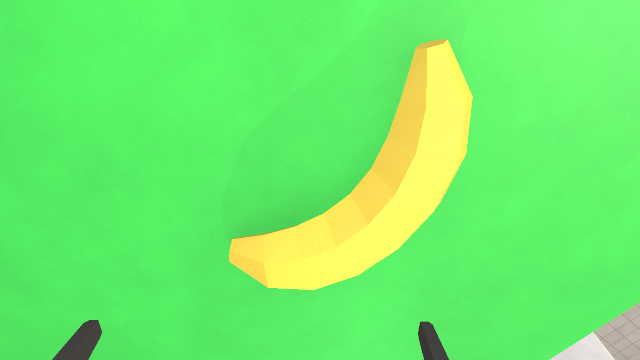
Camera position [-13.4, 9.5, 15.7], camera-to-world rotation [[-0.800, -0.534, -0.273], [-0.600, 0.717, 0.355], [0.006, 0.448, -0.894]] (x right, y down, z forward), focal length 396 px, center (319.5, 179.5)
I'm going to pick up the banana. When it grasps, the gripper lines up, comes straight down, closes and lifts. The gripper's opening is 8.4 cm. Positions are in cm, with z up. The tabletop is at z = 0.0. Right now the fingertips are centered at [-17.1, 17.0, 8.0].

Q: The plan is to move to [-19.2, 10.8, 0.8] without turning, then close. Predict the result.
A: It's held firmly, and lifts cleanly.

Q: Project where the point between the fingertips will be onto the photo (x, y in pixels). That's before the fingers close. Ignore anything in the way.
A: [417, 111]
